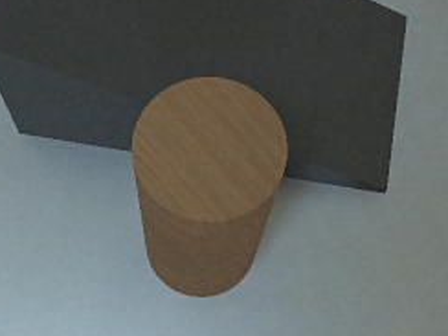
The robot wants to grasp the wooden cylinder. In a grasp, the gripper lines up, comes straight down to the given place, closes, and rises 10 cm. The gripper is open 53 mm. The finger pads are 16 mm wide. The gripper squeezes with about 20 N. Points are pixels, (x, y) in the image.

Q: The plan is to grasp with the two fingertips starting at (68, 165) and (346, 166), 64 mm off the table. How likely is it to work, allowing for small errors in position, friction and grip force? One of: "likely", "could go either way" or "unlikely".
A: could go either way
